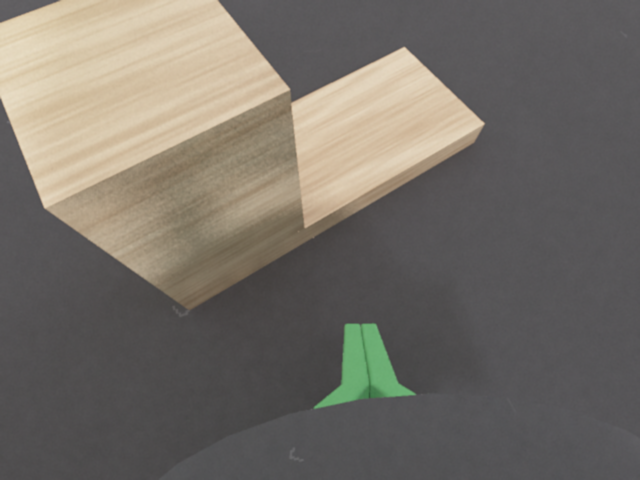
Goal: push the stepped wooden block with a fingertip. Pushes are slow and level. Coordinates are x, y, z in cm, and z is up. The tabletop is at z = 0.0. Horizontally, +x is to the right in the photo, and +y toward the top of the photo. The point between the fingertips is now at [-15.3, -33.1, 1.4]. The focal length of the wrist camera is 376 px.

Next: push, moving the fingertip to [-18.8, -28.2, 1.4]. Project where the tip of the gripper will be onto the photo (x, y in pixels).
[242, 181]

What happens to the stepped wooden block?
It slides along with almost no turn.

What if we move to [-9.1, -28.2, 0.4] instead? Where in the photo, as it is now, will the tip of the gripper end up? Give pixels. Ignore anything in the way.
[531, 197]
